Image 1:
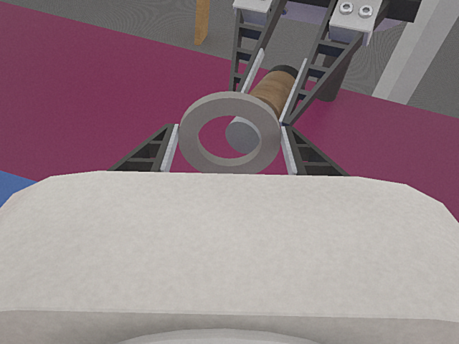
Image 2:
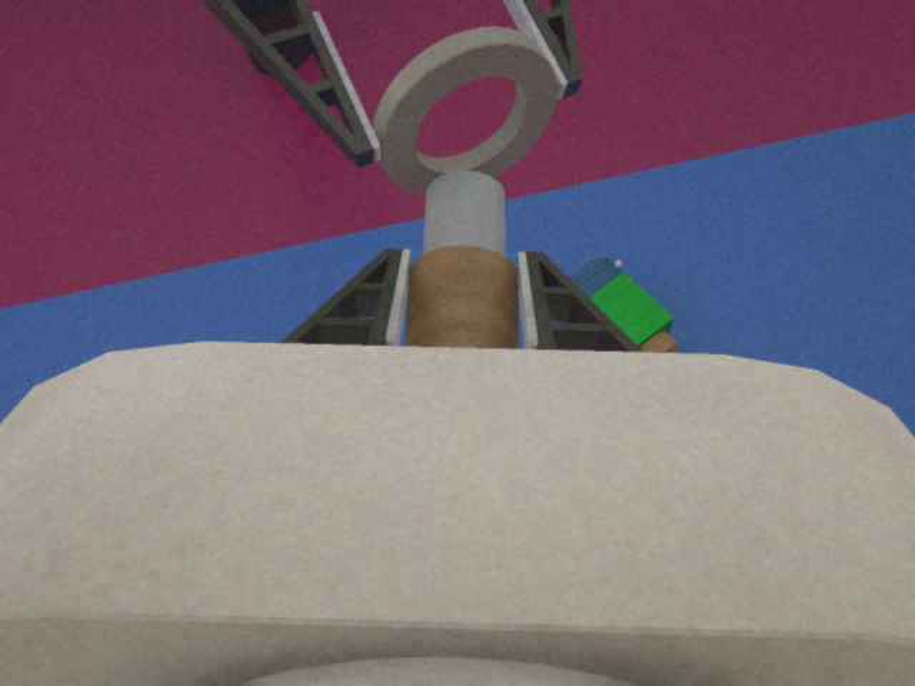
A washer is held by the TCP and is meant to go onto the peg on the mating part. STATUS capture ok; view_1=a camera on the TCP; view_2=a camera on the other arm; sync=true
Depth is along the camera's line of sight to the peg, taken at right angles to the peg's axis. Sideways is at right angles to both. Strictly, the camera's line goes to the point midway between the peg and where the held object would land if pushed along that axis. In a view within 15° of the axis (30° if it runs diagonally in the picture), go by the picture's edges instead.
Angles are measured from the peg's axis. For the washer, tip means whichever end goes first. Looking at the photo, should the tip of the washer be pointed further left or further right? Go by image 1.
It should be pointed further right.
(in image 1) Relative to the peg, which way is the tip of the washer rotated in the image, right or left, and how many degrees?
Left, 23.0 degrees
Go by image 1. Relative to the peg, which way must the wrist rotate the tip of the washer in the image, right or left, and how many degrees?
Right, 23.0 degrees
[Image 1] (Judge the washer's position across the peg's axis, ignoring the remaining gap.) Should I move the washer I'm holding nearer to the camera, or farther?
I should move it farther.
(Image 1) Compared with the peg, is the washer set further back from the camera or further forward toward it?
Further forward
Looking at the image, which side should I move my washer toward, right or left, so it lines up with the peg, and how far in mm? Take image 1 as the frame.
Right, 4.4 mm
